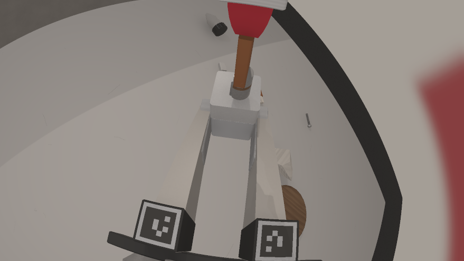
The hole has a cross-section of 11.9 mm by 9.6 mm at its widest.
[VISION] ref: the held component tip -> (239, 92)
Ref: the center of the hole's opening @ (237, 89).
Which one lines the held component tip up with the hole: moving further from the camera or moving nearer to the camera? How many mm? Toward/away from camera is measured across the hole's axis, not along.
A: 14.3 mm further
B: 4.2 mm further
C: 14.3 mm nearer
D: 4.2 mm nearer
B

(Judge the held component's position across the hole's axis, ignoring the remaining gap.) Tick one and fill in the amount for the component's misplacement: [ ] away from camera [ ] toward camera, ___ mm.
Toward camera, 4.2 mm

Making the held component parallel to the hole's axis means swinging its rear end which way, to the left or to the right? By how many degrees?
0°

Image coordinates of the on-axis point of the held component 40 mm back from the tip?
(249, 21)

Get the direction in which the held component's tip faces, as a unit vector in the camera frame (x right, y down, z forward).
[-0.06, 0.49, 0.87]

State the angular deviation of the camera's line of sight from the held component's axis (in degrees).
41°

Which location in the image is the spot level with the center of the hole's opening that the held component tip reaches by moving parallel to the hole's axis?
(238, 95)
